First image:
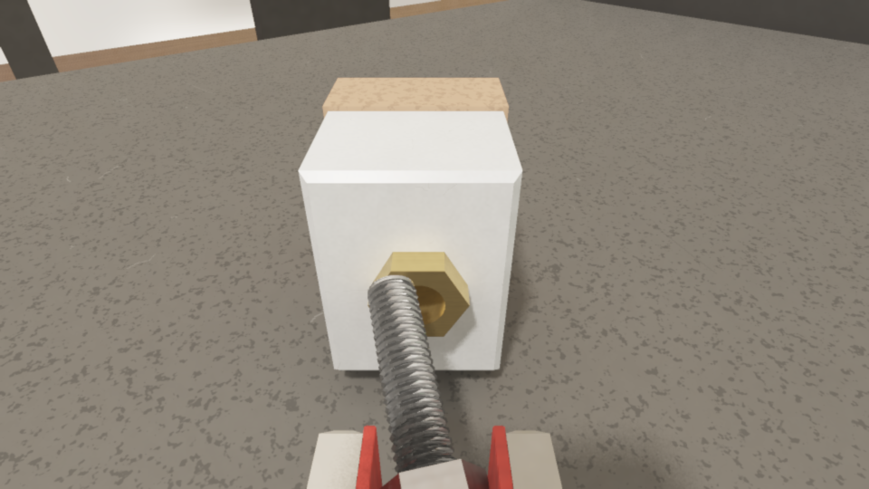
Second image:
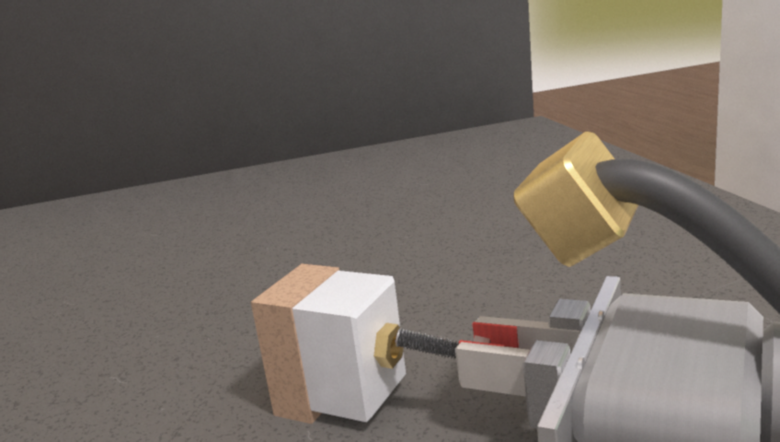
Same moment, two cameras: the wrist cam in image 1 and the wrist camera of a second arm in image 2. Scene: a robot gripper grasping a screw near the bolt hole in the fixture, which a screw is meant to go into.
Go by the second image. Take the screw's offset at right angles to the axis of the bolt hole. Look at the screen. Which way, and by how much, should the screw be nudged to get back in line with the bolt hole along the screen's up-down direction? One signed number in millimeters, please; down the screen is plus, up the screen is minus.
+3.8 mm

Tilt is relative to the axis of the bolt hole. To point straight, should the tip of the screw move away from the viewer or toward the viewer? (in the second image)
away

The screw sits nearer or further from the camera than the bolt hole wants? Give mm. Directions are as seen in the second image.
Nearer, 7.7 mm.

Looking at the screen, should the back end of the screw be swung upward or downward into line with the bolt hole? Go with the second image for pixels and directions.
upward

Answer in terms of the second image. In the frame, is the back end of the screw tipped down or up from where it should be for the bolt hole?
down

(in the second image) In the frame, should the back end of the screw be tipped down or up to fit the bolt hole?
up
